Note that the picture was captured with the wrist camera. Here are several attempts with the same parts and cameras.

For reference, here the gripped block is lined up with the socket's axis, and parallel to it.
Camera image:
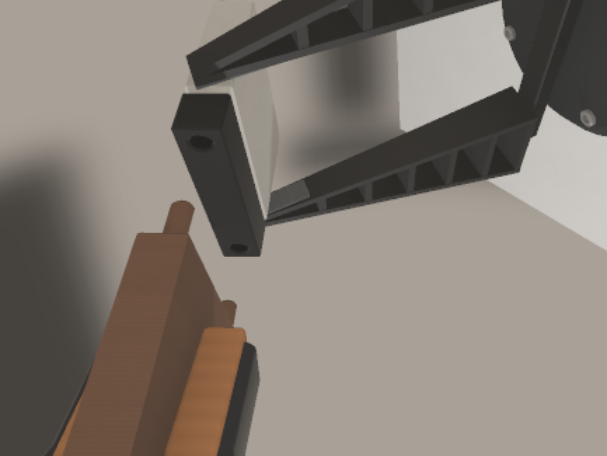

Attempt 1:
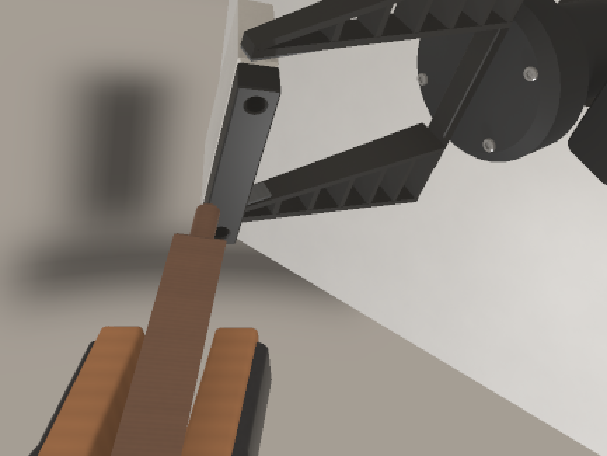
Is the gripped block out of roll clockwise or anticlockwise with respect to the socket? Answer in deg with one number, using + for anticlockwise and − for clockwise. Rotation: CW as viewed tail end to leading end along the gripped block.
3
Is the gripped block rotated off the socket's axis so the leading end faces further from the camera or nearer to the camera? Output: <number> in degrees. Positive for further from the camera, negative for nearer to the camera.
-11
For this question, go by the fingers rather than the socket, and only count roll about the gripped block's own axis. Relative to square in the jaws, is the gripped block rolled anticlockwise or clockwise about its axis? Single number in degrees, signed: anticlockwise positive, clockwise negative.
-16
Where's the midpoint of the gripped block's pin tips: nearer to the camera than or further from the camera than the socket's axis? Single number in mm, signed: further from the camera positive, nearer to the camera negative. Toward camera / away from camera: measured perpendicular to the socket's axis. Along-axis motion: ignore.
-1.1
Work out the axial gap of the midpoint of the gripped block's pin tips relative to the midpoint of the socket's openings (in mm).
23.3 mm

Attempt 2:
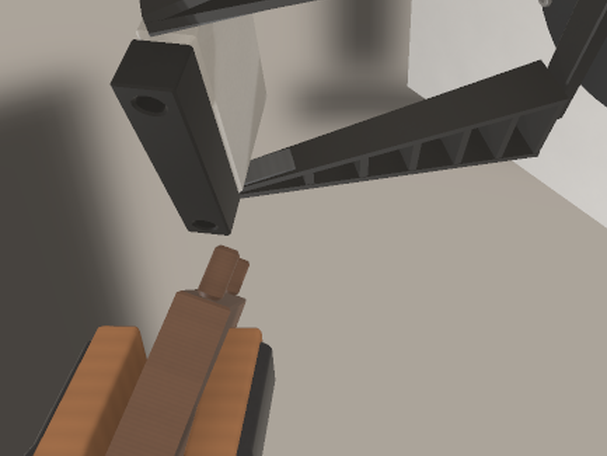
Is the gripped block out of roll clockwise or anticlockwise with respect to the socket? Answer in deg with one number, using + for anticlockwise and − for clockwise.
-10
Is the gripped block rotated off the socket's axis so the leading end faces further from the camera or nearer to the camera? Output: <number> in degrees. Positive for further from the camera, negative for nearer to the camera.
-17
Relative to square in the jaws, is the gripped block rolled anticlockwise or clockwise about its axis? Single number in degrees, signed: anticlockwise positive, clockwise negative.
-10
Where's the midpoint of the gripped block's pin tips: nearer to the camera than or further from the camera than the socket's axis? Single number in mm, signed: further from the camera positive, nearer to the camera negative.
14.3
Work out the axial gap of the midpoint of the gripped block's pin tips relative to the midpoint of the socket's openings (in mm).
6.8 mm
